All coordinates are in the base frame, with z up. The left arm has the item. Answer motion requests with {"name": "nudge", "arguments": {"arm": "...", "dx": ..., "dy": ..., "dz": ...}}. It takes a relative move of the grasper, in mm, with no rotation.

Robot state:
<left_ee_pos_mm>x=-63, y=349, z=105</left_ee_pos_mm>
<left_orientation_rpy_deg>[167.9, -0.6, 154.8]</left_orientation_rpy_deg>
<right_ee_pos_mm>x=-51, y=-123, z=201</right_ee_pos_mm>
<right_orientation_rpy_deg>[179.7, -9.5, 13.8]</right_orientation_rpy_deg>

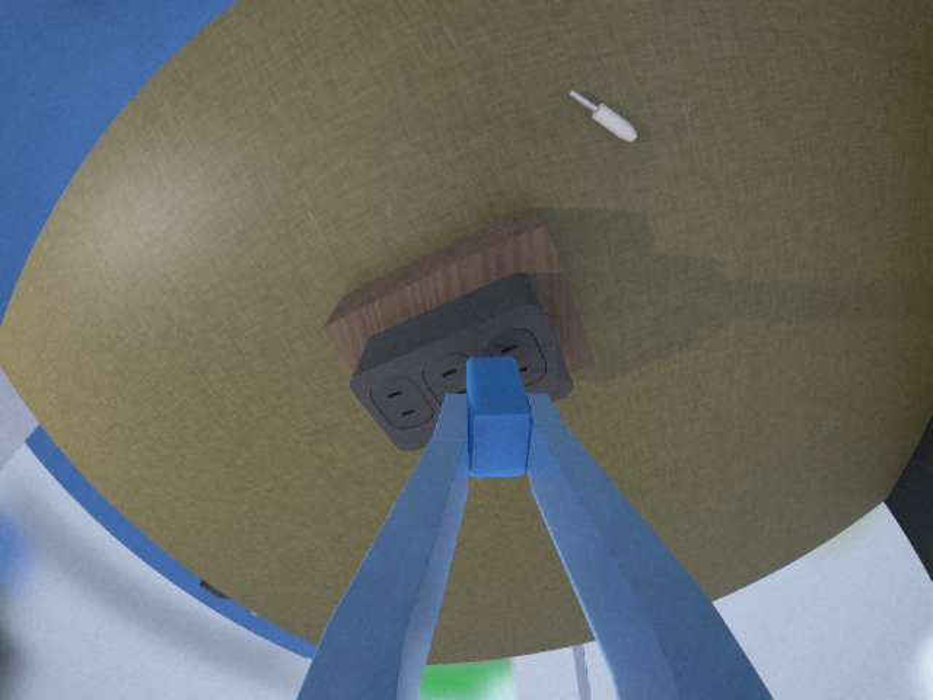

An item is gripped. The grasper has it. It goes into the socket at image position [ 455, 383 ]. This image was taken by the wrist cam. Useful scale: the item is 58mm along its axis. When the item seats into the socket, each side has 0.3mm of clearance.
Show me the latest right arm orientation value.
[179.7, -9.5, 13.8]

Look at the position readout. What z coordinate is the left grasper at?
105 mm

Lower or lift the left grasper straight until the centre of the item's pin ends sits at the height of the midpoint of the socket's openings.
{"name": "nudge", "arguments": {"arm": "left", "dx": 0, "dy": 0, "dz": -4}}
